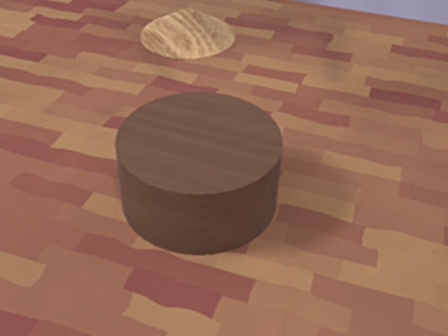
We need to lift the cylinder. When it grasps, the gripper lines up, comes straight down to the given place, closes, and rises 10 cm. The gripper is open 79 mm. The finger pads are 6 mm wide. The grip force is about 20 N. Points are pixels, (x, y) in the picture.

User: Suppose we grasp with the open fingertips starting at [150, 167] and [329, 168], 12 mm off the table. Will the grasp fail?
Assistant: Yes
